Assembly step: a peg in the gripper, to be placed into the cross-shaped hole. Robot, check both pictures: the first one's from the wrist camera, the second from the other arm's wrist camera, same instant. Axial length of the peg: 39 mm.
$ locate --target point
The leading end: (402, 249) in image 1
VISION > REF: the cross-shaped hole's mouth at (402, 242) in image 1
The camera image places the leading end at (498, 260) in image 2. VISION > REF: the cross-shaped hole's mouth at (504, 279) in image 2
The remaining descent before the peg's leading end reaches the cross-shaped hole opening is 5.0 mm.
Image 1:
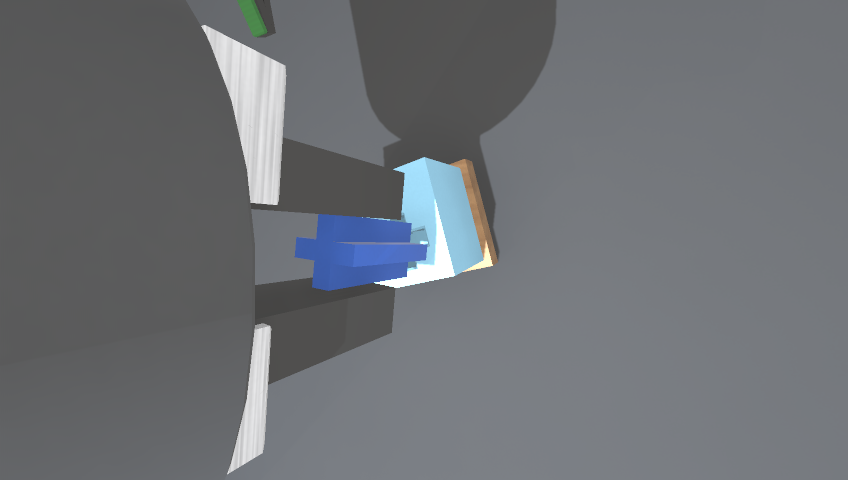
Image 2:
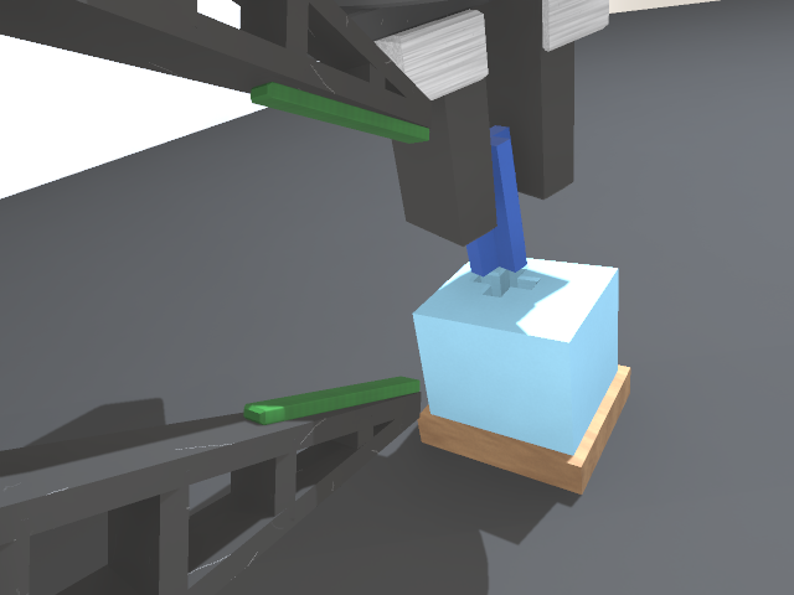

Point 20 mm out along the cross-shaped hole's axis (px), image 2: (498, 218)
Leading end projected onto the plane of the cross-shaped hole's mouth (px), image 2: (500, 275)
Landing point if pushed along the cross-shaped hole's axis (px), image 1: (409, 247)
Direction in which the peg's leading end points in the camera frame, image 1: [0.44, 0.01, 0.90]
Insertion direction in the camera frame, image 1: [0.42, -0.09, 0.90]

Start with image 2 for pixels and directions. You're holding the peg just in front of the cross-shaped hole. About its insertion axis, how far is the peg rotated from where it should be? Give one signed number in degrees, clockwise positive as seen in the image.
+19.2°

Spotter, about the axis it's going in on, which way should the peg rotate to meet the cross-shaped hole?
Counterclockwise

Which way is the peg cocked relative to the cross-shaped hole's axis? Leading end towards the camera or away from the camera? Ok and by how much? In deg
Away, 5.0 deg
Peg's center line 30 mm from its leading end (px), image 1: (346, 250)
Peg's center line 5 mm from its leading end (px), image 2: (496, 246)

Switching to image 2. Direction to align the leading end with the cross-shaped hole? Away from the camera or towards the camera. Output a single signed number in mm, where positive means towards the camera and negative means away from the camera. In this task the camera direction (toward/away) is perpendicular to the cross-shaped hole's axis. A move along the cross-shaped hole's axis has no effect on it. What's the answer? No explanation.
3

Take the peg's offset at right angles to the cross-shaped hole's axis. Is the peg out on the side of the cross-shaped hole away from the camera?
Yes

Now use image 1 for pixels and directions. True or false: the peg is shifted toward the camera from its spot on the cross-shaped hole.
True

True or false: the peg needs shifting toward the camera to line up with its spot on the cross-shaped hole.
False
